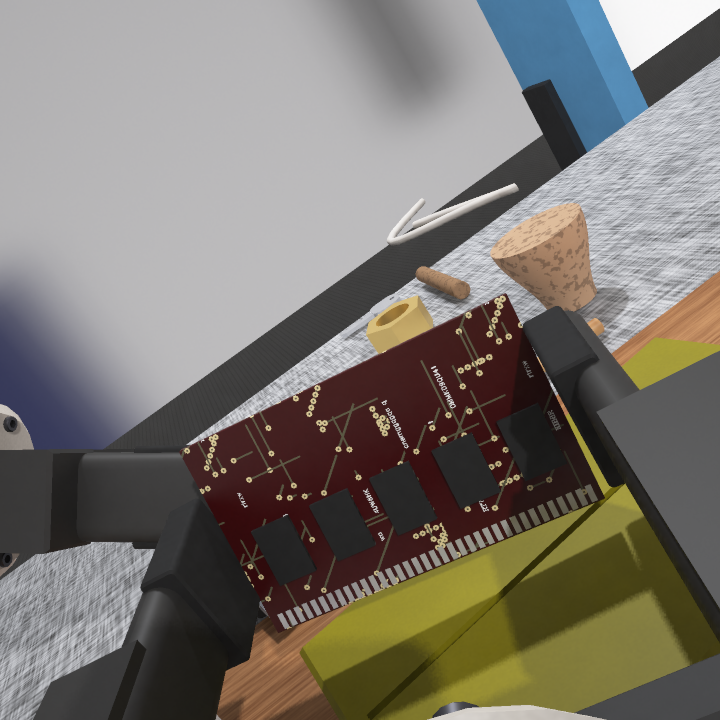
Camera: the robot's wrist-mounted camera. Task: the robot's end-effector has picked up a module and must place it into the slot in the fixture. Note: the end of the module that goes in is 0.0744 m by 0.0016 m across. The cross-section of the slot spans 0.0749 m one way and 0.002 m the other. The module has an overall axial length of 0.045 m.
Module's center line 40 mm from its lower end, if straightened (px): (329, 419)
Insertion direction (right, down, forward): [0.53, 0.79, 0.30]
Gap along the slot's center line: 0.0092 m

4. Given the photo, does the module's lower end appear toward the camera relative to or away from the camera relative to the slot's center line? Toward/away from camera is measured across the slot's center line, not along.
Away

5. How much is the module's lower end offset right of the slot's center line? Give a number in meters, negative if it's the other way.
-0.0105

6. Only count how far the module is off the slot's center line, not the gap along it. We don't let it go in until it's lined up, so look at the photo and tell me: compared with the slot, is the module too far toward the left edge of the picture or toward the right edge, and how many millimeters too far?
Toward the left edge, 10.5 mm
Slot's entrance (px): (509, 586)

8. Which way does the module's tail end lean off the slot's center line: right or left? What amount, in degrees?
Right, 7.3°
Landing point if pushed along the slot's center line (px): (456, 598)
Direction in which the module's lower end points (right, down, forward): [0.45, 0.89, 0.11]

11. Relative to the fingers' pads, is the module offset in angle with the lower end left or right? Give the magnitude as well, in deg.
Left, 3.0°
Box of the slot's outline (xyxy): [371, 471, 635, 716]

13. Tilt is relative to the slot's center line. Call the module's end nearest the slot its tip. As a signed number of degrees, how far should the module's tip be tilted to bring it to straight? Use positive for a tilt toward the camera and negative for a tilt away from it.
-11.3°

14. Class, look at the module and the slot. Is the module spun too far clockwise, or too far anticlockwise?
clockwise

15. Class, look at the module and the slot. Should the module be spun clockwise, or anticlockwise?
anticlockwise
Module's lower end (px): (434, 567)
